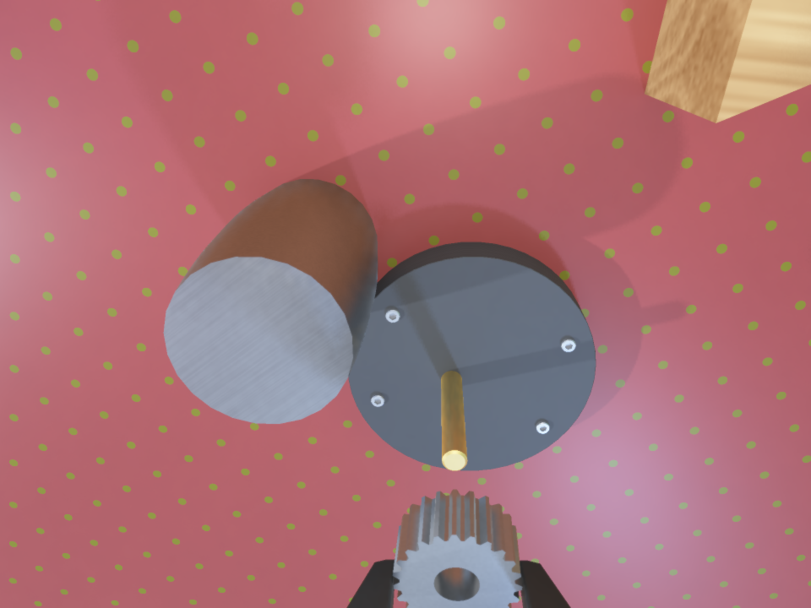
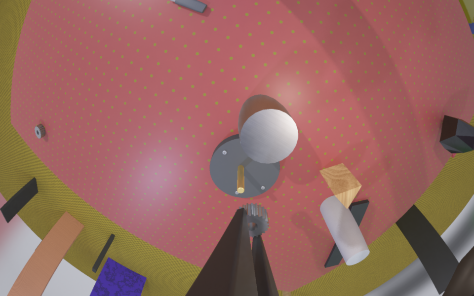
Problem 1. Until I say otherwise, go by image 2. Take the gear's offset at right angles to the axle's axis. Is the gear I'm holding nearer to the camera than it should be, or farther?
It's nearer than it should be.

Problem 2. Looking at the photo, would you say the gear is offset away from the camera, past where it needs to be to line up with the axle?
No

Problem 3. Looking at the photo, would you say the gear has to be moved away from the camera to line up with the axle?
Yes

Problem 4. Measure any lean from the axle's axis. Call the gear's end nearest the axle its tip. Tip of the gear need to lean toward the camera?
Yes

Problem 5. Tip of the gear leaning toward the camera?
No

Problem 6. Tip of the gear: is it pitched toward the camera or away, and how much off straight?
Away, 2°

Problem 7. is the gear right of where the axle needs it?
yes
